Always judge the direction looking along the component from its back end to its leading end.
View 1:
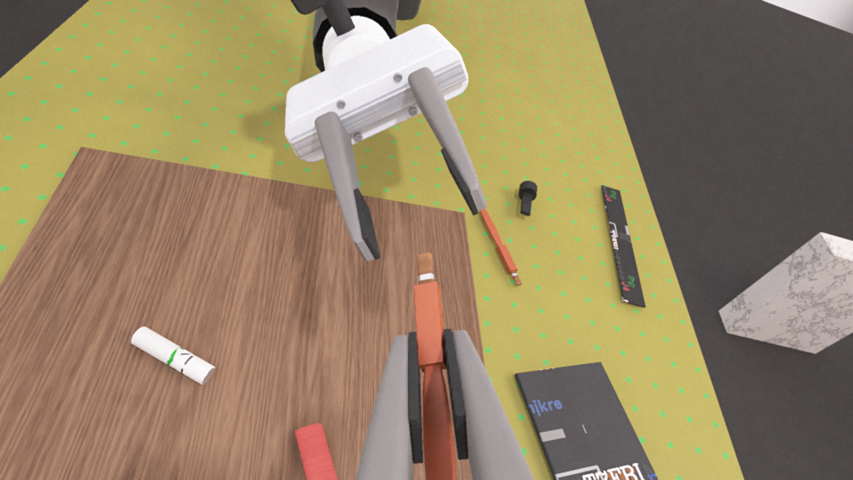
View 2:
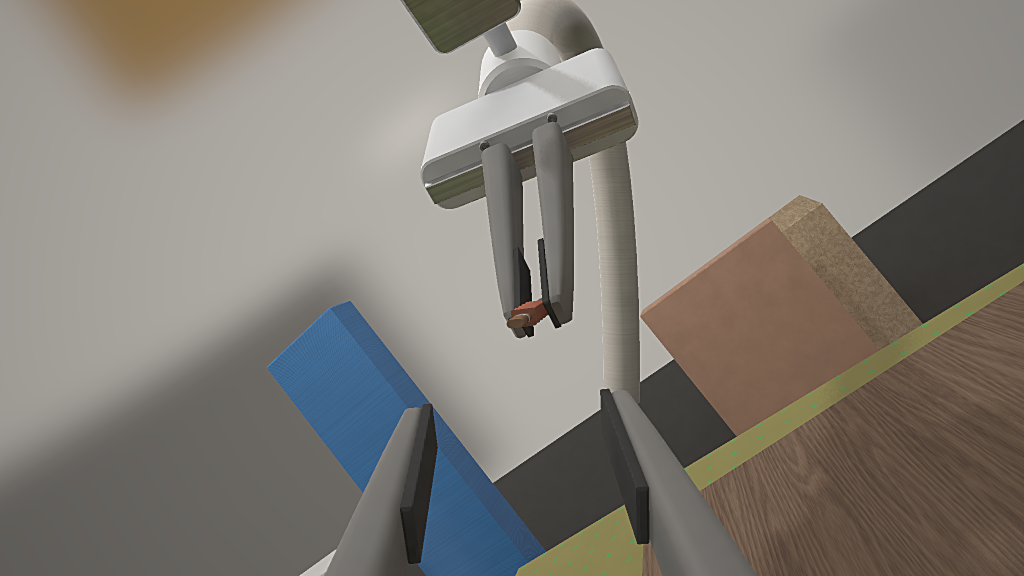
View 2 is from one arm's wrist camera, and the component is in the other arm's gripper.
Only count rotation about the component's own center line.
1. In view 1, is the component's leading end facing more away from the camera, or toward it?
away
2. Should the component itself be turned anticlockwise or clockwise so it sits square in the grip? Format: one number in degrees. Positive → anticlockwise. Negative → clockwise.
-11
